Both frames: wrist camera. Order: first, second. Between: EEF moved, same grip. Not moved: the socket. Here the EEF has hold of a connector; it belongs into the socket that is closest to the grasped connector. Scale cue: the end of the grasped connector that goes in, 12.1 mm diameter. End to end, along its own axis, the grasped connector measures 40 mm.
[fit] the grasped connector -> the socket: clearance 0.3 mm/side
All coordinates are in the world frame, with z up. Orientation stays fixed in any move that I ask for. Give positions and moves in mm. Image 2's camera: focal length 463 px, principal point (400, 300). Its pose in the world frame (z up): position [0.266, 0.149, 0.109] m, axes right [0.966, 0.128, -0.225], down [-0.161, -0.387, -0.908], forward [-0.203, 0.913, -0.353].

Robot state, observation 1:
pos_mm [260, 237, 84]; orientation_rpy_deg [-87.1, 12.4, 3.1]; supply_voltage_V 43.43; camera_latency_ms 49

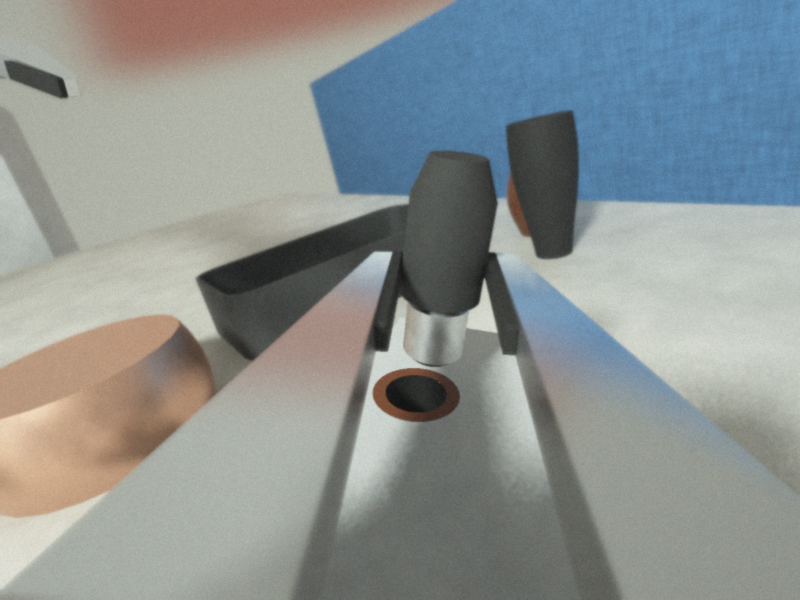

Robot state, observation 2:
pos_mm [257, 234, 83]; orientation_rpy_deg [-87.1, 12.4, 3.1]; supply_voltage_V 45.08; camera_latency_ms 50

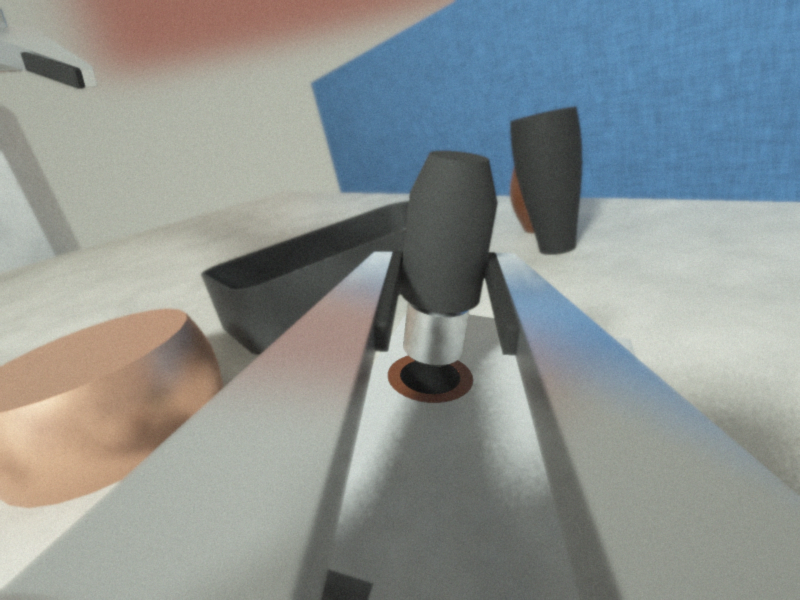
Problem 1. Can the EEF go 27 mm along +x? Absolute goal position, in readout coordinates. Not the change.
[284, 234, 83]
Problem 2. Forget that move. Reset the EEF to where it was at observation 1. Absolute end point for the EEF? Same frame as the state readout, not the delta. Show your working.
Now at [257, 234, 83]
Move by [3, 3, 1]
x: 257 + 3 = 260
y: 234 + 3 = 237
z: 83 + 1 = 84
Final answer: [260, 237, 84]
